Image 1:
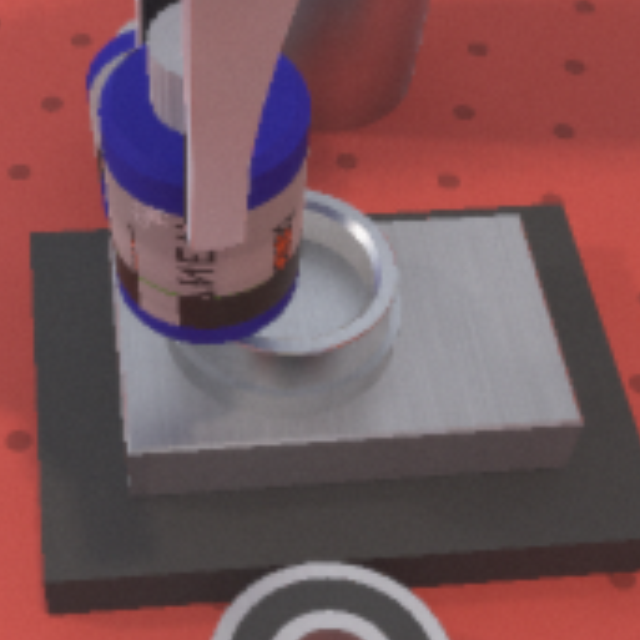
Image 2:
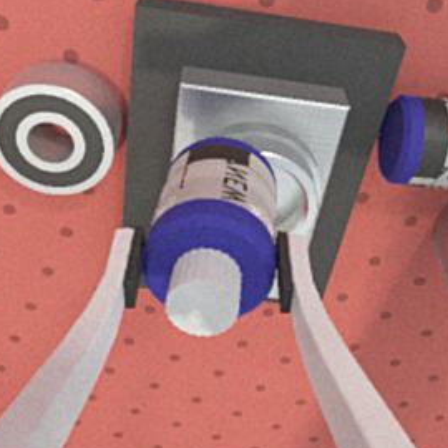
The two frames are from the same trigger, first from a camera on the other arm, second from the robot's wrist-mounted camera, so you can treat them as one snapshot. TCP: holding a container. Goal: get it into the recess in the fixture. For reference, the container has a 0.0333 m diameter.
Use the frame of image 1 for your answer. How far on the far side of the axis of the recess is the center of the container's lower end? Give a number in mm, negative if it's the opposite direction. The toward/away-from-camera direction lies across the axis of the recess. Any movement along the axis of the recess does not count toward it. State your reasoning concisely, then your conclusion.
Image 1: leading end at (207, 276), recess at (286, 266)
Image 2: leading end at (222, 183), recess at (253, 209)
Let g be the gap along the axis, d the offset away from image 1's camera, and s the offset to the right in image 1
s ≈ -14.7 mm
In image 1 it looks -3.2 mm out along the axis: 0.68 g + 0.73 d + 0.03 s = -3.2
In image 2 it looks -9.2 mm across the axis (right is positive): 0.93 d - 0.38 s = -9.2
Solving: g = 13.0 mm, d = -15.9 mm
Final answer: -15.9

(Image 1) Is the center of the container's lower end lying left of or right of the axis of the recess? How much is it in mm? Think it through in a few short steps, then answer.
Leading end at (207, 276), recess at (286, 266)
Gap along the axis ≈ 13.2 mm
Pushed straight in, it lands at (206, 322)
Its miss has a component of 75.6 px left
Scale that way ≈ 5.13 px/mm
Offset = 75.6 / 5.13 = 14.7 mm
Final answer: 14.7 mm left

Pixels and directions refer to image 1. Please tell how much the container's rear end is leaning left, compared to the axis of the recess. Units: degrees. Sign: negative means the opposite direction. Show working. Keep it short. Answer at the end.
Leading end at (207, 276)
10 mm back along its center line: (207, 241)
If it were straight, that would be at (209, 238)
The difference has a component of 1.9 px left
At about 5.62 px/mm, that's 1.9 / 5.62 = 0.3 mm
Its rear end leans asin(0.3 / 10) = 2° that way, so its leading end points right
Final answer: 2

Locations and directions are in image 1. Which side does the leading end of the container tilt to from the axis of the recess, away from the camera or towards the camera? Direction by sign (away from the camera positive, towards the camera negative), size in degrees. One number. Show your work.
If it were straight, the container would be seen about 42° from end-on
It's seen about 37° from end-on
Its rear end leans 42 - 37 = 5° towards the camera, so its leading end points away from the camera
Final answer: 5

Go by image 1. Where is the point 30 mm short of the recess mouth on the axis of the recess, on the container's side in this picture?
(298, 152)

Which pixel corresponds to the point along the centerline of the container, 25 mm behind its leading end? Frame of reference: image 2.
(214, 228)

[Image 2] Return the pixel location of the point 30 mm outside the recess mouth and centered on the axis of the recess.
(256, 266)

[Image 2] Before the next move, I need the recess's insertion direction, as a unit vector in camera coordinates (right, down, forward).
[0.00, -0.59, 0.81]

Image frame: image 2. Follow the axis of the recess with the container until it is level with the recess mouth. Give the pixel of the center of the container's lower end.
(222, 161)

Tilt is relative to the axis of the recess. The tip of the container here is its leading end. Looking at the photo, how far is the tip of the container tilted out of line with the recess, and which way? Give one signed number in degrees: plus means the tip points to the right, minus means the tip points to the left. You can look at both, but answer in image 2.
4°
